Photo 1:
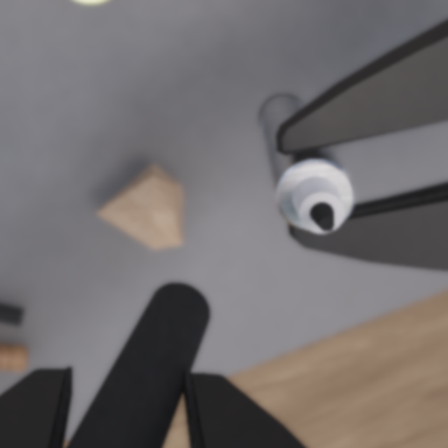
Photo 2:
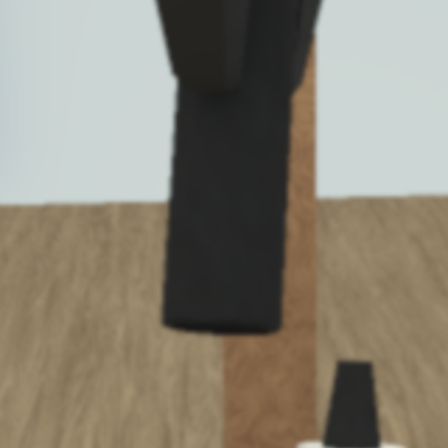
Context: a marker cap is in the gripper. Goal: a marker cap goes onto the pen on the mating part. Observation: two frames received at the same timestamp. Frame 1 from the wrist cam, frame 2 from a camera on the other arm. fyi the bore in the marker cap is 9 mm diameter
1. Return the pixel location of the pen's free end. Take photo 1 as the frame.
(326, 224)
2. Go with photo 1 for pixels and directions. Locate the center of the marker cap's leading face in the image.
(180, 309)
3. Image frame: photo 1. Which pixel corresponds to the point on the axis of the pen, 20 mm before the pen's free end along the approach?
(347, 275)
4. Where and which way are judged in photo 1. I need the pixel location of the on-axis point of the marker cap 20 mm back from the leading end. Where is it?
(150, 373)
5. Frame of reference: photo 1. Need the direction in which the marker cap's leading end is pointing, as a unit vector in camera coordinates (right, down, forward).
[0.32, -0.28, 0.91]
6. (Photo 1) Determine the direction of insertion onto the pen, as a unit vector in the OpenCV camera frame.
[0.17, -0.26, 0.95]
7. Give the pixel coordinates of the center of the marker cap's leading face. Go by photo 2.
(221, 329)
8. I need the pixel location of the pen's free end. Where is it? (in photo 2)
(354, 361)
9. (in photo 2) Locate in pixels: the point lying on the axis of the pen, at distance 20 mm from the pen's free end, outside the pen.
(365, 74)
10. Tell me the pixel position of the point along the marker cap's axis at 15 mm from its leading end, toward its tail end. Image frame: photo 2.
(230, 167)
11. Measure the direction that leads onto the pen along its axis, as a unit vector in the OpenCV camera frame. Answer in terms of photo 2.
[-0.04, 1.00, -0.03]
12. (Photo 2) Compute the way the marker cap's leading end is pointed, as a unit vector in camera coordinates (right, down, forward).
[-0.04, 0.98, -0.18]
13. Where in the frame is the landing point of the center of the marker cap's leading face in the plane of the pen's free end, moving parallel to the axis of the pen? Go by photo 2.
(220, 341)
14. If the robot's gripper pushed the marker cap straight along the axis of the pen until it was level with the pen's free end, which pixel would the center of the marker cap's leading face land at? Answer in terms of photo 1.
(180, 306)
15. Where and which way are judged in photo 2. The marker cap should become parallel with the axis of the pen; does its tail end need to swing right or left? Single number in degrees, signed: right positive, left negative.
-1
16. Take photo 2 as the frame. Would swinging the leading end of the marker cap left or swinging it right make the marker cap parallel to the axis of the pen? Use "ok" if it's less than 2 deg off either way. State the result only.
ok
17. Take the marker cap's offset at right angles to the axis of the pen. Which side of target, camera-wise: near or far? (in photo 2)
Far.
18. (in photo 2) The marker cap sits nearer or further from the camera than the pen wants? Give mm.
Further, 26.9 mm.
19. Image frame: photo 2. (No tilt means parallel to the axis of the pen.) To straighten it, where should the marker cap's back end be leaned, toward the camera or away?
It should be leaned toward the camera.
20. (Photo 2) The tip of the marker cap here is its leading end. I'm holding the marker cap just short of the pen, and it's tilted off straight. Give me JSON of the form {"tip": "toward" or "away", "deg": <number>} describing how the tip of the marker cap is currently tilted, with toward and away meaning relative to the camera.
{"tip": "toward", "deg": 9}
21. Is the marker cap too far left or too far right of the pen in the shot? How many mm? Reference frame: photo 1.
Left, 25.3 mm
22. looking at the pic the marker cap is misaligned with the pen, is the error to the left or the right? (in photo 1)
to the left
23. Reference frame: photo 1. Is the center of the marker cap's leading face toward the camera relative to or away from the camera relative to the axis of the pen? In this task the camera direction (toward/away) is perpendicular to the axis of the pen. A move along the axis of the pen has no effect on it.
away
